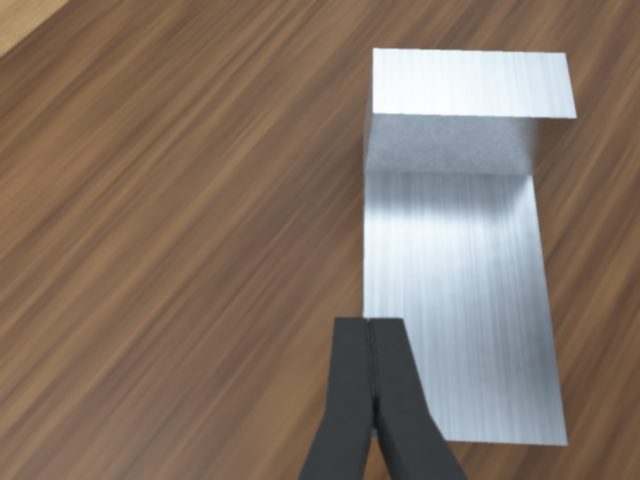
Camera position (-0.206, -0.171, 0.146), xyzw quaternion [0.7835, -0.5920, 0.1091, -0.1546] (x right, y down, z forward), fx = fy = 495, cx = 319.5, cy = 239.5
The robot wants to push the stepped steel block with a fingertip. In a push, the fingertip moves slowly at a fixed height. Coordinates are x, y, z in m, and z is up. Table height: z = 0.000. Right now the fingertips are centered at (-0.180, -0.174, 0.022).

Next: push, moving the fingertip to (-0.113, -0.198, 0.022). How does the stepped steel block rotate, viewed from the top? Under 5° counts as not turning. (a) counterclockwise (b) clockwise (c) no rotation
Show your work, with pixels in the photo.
The push goes from (367, 333) to (503, 137).
In the photo, it goes mostly up.
The center of mass is at (452, 207). Projected to the push's height, it's at (460, 193).
The push's line passes through the center of mass.
Pushing up, through the center of mass, slides it with almost no turn.
Answer: c
